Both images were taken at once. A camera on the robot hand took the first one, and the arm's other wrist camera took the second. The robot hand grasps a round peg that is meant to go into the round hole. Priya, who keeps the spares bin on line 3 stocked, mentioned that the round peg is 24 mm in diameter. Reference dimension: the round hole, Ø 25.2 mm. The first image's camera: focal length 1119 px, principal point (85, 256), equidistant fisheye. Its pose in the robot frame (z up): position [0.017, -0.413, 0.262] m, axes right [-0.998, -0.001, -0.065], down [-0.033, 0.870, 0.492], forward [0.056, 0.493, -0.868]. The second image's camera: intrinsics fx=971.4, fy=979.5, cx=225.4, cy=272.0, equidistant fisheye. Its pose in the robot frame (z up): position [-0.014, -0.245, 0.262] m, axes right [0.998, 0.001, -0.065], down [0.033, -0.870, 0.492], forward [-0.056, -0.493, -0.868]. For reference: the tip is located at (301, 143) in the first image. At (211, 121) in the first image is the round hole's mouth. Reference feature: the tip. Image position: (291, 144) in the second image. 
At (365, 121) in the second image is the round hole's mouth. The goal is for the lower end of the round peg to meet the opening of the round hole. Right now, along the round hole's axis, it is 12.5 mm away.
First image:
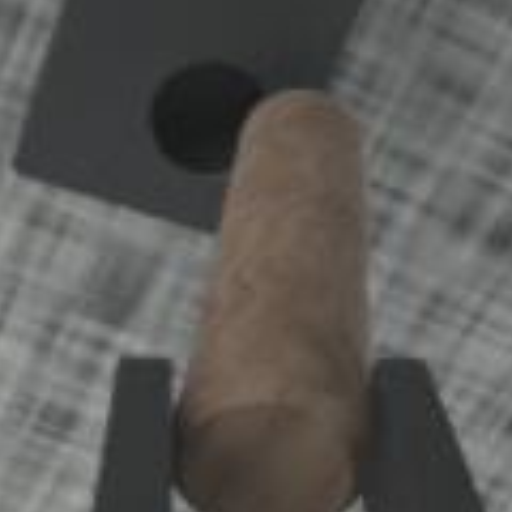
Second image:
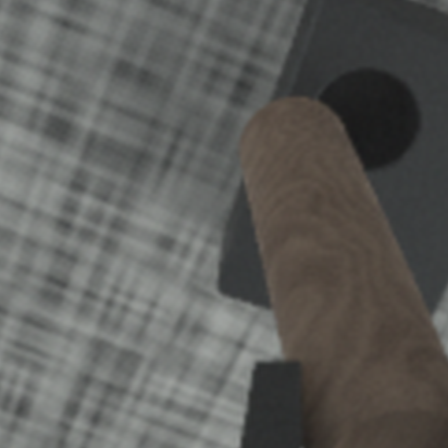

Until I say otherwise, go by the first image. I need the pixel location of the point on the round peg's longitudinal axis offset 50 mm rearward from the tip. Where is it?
(290, 259)
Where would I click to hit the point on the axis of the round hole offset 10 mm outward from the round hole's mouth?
(213, 140)
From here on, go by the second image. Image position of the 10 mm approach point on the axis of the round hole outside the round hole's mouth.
(368, 137)
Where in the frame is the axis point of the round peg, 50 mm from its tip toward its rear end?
(330, 259)
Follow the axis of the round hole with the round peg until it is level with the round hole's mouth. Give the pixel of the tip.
(291, 124)
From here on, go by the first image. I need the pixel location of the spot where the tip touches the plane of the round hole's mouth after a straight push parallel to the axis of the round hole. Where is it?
(295, 119)
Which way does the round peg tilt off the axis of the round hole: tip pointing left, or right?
right
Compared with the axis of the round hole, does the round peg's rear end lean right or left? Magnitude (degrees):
left, 8°
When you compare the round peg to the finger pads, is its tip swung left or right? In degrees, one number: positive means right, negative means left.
8
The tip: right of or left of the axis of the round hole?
right
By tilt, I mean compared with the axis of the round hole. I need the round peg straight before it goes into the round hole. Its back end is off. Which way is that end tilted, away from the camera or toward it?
Toward the camera.
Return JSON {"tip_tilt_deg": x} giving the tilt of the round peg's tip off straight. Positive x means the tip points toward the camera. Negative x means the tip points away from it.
{"tip_tilt_deg": -4}
